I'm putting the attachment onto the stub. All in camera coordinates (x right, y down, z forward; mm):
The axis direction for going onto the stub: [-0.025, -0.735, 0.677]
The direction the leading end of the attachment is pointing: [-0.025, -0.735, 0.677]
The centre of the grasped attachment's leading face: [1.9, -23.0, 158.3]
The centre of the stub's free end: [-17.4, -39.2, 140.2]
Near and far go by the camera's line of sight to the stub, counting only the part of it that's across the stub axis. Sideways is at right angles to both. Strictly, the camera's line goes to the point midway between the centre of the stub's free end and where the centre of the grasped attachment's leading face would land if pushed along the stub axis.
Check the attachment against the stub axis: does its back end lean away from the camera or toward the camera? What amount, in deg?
0 degrees
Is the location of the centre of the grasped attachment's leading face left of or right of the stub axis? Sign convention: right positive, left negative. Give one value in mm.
+20.6
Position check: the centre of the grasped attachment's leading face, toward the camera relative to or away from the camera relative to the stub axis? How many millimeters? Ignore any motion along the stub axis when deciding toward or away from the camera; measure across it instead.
23.3 mm away
